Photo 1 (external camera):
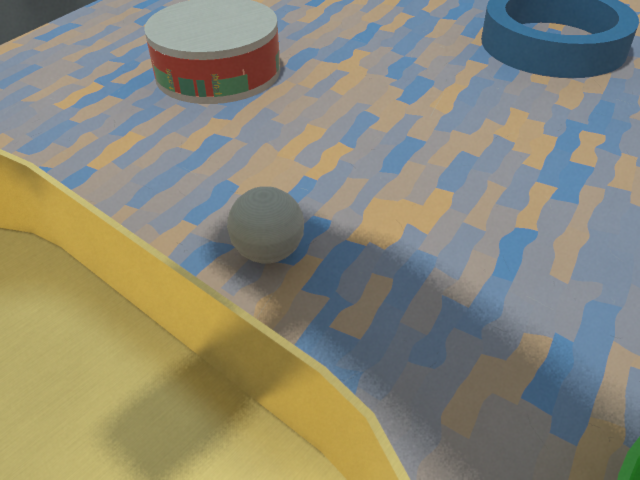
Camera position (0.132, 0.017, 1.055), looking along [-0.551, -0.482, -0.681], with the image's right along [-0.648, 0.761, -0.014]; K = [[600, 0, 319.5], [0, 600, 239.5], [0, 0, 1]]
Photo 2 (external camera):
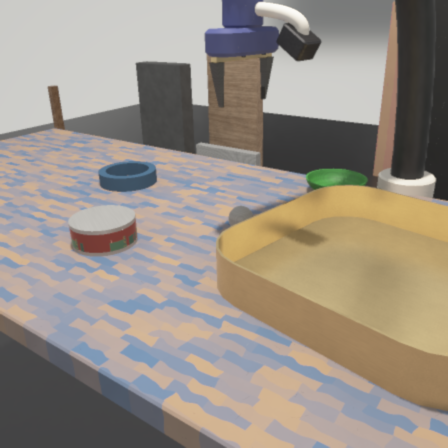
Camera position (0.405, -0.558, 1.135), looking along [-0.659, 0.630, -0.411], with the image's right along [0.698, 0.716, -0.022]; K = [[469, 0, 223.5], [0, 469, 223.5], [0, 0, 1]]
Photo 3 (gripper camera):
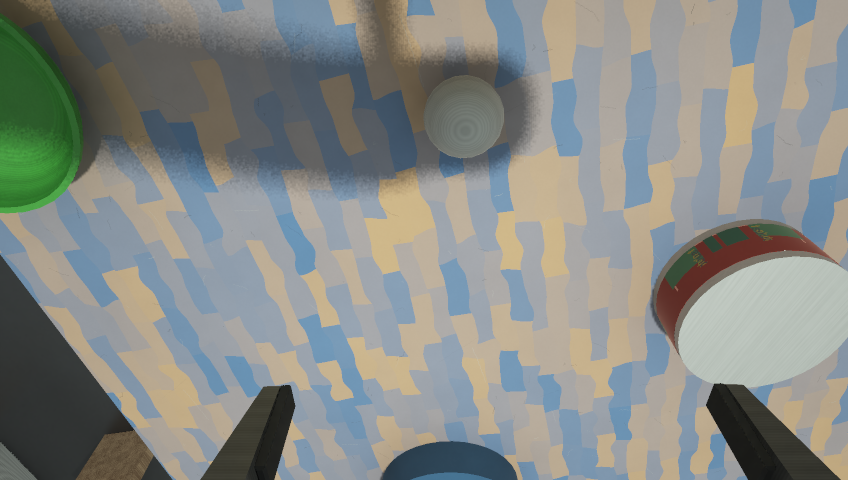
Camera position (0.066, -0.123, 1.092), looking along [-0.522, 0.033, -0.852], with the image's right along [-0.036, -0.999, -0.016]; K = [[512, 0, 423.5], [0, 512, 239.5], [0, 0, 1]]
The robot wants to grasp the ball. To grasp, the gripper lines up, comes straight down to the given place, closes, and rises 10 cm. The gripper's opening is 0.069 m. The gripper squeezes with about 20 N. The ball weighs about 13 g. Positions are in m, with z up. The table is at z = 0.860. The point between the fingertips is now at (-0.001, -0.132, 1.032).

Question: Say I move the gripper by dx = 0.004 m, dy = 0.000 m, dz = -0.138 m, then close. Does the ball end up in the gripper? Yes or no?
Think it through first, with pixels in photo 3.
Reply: Open fingertips: (373, 113) and (549, 110)
Their height above the table: 0.035 m
Way in: clear.
Between the pads: nothing. They close 0.001 m short of it.
Answer: No
